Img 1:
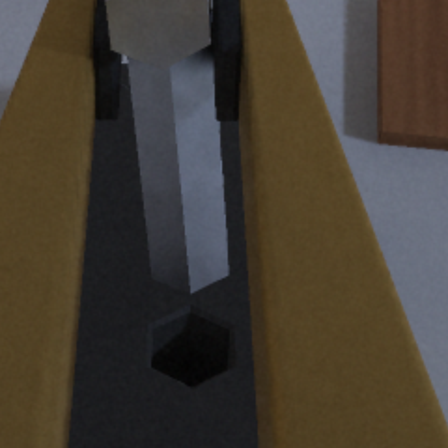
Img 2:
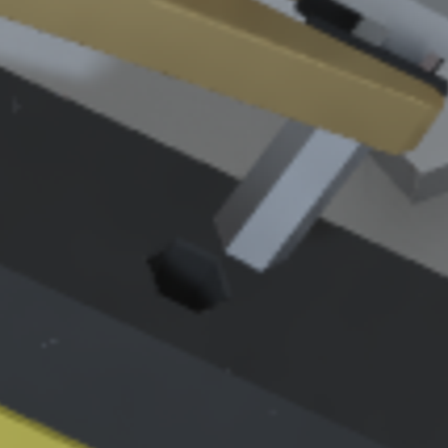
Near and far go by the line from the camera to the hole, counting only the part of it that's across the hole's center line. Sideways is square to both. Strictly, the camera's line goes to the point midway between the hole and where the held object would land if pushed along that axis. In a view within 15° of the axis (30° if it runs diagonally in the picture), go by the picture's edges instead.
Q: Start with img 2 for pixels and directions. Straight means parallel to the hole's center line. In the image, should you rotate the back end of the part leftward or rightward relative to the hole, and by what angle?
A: Leftward, 3°
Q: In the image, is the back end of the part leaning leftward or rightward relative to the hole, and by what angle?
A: Rightward, 3°
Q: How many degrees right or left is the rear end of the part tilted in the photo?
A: 3° right.
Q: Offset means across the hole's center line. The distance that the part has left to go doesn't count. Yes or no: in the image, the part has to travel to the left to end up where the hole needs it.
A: Yes
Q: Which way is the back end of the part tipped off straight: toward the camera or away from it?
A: The back end is tipped away from the camera.
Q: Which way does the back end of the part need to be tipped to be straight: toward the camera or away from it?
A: The back end needs to be tipped toward the camera.
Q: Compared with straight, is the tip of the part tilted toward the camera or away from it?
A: The tip is tilted 5° toward the camera.
